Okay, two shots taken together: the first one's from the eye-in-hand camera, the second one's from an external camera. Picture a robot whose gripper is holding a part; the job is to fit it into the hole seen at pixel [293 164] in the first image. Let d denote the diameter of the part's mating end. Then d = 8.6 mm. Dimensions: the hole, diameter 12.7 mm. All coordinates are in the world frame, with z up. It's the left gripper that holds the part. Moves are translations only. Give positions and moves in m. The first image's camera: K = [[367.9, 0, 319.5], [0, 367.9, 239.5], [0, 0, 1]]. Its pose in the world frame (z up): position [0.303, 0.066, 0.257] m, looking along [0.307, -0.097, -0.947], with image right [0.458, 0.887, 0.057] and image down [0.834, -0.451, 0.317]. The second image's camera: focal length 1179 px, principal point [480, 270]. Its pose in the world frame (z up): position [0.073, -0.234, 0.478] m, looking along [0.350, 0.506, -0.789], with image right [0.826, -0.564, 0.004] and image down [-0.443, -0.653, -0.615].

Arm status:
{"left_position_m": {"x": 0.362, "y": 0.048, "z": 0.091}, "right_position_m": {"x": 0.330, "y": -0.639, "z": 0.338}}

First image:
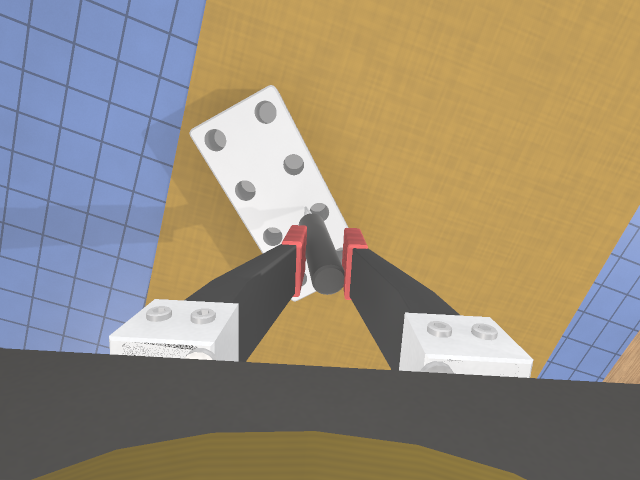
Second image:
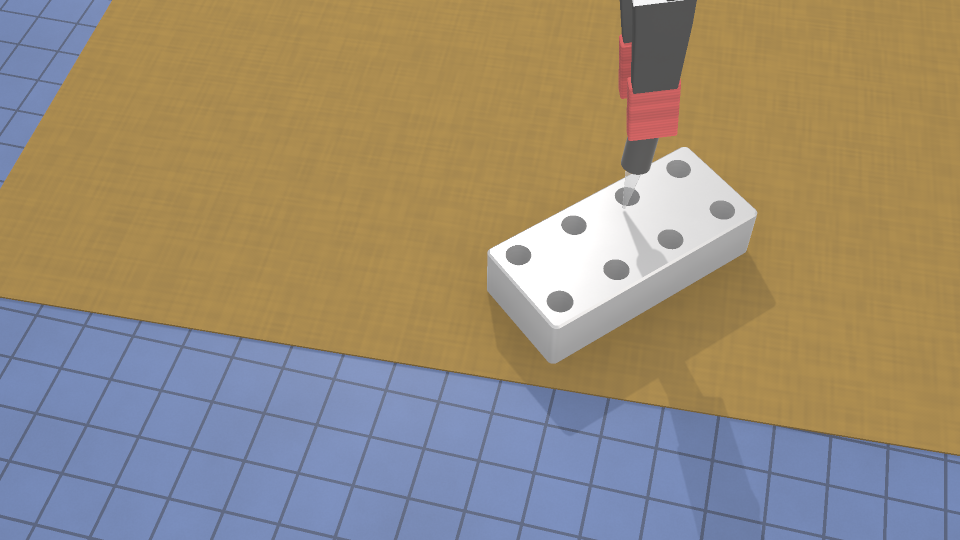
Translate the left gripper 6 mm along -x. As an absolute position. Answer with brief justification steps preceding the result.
Now at {"x": 0.362, "y": 0.048, "z": 0.091}
Move by {"x": -0.006, "y": 0.000, "z": 0.000}
x: 0.362 - 0.006 = 0.356
y: 0.048 + 0.000 = 0.048
z: 0.091 + 0.000 = 0.091
=> {"x": 0.356, "y": 0.048, "z": 0.091}
